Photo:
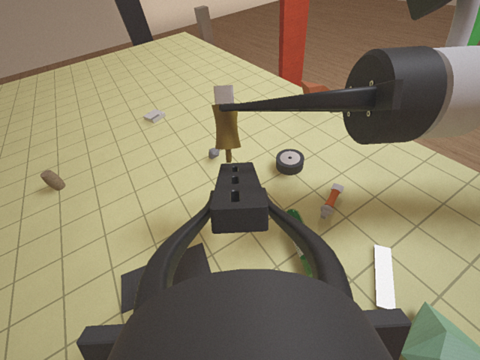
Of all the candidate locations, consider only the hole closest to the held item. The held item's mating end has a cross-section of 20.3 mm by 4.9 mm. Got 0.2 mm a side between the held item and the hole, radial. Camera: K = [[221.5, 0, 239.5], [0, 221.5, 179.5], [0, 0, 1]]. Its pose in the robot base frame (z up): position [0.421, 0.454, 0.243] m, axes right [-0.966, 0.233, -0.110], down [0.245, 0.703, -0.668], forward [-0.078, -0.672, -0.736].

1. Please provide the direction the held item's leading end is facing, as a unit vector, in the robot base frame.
[0.16, 0.51, -0.85]
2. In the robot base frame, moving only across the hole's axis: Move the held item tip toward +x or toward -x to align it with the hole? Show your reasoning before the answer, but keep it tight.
Move to the right ≈ 4.9 mm, along [-0.98, 0.17, -0.10]
Move away from the viewer ≈ -0.3 mm, along [-0.10, -0.86, -0.50]
x: 4.9 × -0.98 + -0.3 × -0.1 = -4.8 mm
=> -x
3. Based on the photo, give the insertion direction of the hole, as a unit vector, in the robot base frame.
[0.17, 0.48, -0.86]
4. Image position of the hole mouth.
x=234, y=168
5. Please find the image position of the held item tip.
x=229, y=160
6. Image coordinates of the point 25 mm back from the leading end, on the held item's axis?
x=227, y=133
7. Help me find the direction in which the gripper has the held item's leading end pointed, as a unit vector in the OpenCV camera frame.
[0.06, 0.96, 0.27]
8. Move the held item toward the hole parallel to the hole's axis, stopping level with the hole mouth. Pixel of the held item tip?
x=229, y=169
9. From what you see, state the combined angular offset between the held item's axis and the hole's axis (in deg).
2°
